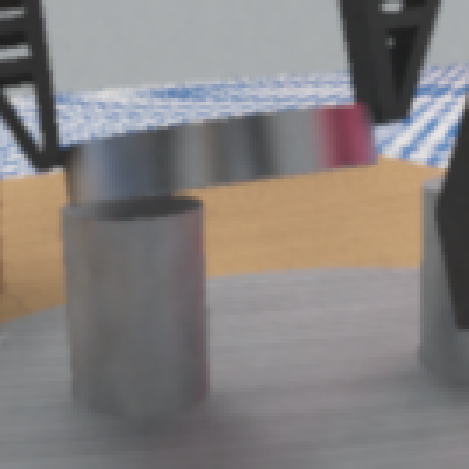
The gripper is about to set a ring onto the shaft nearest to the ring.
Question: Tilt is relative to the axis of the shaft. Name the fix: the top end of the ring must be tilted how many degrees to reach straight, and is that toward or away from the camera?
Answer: 10 degrees toward the camera

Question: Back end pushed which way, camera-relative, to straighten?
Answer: Toward the camera.

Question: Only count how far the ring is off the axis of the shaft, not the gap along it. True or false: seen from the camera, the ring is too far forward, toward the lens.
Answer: True

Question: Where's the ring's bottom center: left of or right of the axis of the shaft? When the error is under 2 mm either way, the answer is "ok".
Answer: right
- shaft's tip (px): (132, 205)
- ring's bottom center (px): (224, 185)
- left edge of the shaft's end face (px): (60, 208)
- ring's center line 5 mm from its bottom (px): (218, 148)
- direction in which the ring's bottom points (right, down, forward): [0.14, 0.99, 0.04]
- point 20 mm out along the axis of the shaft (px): (125, 67)
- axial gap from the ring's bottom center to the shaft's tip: 4.2 mm
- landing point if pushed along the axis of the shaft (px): (225, 215)
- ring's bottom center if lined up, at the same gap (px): (130, 176)
